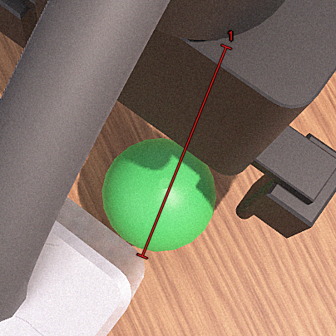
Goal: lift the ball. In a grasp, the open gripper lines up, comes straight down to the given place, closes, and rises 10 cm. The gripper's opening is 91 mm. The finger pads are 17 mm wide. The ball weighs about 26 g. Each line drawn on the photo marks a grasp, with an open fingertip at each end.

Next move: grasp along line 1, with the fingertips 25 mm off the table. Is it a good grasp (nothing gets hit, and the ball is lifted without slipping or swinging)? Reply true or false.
true
